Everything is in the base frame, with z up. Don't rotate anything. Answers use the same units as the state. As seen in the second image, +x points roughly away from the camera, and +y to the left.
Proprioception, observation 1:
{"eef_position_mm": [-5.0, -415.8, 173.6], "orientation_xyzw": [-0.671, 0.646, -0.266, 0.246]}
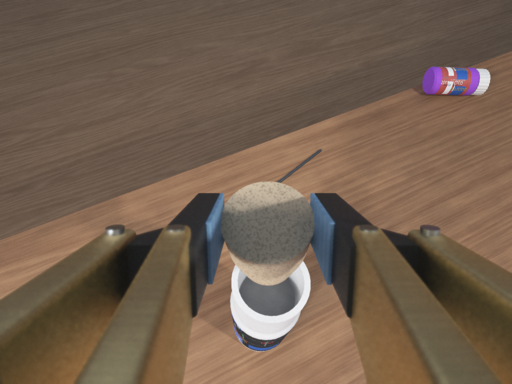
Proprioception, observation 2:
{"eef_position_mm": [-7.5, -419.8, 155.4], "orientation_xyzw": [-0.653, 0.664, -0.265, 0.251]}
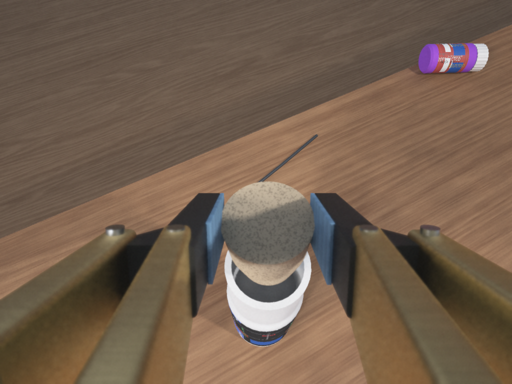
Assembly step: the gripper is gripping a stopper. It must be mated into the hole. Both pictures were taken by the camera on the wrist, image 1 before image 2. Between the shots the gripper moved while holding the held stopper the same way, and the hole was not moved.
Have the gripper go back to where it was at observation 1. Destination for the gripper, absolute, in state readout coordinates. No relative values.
[-5.0, -415.8, 173.6]

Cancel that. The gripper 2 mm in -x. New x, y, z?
[-9.5, -419.8, 155.4]
